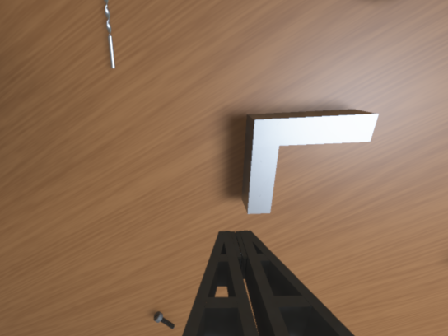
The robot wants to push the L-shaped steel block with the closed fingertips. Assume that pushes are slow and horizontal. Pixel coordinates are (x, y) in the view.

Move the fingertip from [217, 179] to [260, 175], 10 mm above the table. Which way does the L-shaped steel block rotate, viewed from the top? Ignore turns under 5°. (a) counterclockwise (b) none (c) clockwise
a
